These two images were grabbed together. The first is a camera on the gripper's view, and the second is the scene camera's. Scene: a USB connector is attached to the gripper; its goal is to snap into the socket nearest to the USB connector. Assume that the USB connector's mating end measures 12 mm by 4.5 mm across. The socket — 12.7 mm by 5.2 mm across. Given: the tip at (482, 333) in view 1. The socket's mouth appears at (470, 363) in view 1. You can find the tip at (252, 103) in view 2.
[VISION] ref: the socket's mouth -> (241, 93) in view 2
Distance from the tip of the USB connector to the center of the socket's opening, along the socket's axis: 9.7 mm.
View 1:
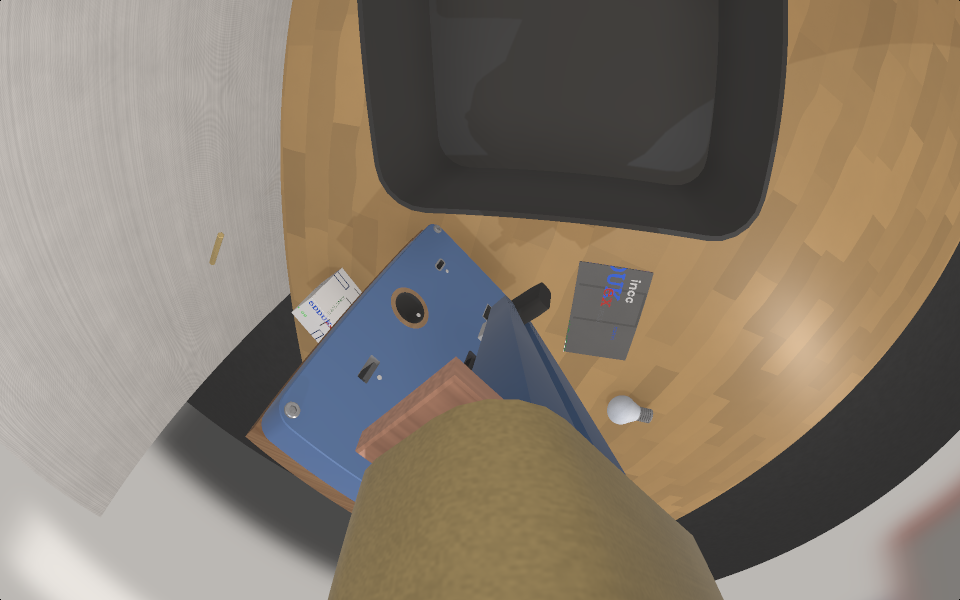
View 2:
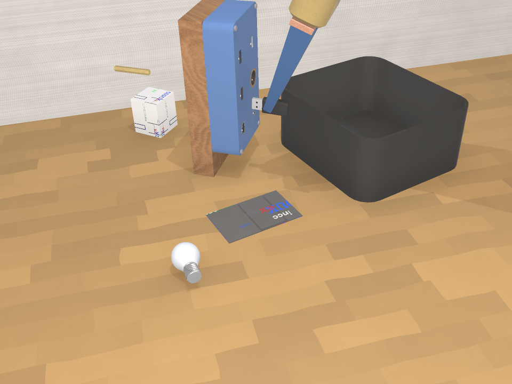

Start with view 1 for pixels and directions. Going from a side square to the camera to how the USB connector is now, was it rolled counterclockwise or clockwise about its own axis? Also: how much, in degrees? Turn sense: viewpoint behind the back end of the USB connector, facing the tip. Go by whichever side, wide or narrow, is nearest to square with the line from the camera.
counterclockwise, 24 deg

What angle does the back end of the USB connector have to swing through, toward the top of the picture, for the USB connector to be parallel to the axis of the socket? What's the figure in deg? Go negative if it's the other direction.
-1

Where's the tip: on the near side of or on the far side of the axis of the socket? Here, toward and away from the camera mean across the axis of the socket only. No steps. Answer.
far side

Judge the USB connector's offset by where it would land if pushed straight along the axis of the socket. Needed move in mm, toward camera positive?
8.6 mm

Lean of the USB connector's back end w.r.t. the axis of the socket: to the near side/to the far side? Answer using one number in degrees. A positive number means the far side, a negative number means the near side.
2
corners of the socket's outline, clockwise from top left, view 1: (470, 351), (476, 357), (470, 375), (462, 368)
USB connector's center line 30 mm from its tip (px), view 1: (528, 305)
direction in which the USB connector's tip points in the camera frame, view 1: [-0.70, 0.48, 0.52]
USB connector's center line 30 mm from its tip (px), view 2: (279, 107)
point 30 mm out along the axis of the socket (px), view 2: (269, 96)
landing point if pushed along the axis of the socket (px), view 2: (243, 102)
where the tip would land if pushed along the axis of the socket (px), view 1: (470, 340)

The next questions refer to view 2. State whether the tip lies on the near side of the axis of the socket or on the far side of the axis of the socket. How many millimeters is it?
far side, 10.1 mm

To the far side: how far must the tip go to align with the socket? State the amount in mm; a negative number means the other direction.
-10.1
